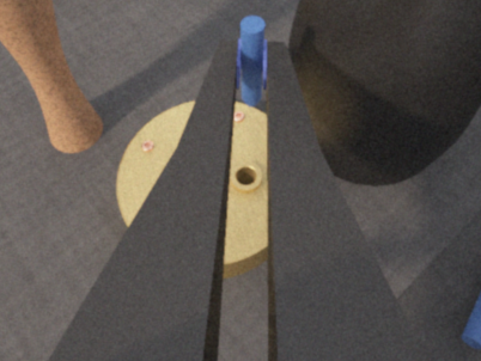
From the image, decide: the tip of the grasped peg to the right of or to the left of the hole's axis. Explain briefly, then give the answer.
Leading end at (251, 102), hole at (246, 175)
Gap along the axis ≈ 30.8 mm
Pushed straight in, it lands at (250, 149)
Its miss has a component of 4.2 px right
Scale that way ≈ 2.66 px/mm
Offset = 4.2 / 2.66 = 1.6 mm
Answer: Right
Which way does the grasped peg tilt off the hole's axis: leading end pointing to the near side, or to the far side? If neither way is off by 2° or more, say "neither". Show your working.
If it were straight, the grasped peg would be seen about 36° from end-on
It's seen about 36° from end-on
Its rear end leans 36 - 36 = 0°
Answer: neither
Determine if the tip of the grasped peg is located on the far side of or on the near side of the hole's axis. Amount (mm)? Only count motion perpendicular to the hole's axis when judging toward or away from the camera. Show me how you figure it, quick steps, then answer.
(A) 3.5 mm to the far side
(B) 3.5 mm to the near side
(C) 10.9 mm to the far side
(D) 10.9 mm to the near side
Leading end at (251, 102), hole at (246, 175)
Gap along the axis ≈ 30.8 mm
Pushed straight in, it lands at (250, 149)
Its miss has a component of 25.6 px to the far side
Scale that way ≈ 2.34 px/mm
Offset = 25.6 / 2.34 = 10.9 mm
Answer: C
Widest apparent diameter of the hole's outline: 21 px
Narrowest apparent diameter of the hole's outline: 18 px
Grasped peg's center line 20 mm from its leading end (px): (252, 64)
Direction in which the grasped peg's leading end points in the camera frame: [-0.02, 0.61, 0.79]
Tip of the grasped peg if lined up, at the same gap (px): (246, 130)
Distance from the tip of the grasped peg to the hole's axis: 11.0 mm
